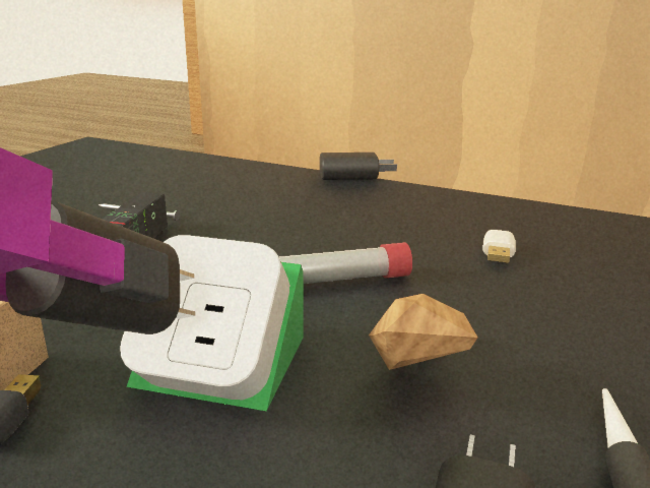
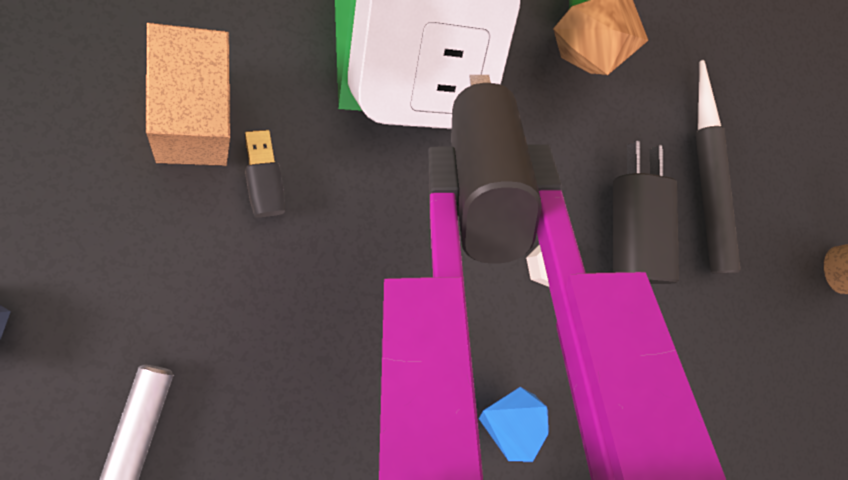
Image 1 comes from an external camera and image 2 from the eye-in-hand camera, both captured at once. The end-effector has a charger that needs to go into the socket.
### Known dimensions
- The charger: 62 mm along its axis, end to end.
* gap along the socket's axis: 25.7 mm
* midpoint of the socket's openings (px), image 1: [209, 324]
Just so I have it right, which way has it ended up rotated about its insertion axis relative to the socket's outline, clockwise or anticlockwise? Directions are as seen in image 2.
Anticlockwise
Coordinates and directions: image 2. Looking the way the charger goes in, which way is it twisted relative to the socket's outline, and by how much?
Counterclockwise, 13.4°
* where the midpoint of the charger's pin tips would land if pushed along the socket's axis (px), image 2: [450, 70]
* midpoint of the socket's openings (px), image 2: [450, 71]
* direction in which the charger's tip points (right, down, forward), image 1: [0.39, 0.24, 0.89]
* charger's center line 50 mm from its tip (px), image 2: [495, 196]
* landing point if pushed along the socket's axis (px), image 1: [210, 324]
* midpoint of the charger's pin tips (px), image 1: [187, 296]
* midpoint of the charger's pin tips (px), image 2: [477, 93]
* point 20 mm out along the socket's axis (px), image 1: [192, 303]
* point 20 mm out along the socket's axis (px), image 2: [470, 88]
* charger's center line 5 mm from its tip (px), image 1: [178, 294]
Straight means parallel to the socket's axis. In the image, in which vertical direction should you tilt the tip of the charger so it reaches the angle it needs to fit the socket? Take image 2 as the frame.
Down
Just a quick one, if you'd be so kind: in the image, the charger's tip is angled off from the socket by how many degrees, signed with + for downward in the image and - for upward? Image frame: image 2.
-12.6°
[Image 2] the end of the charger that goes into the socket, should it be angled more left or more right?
left
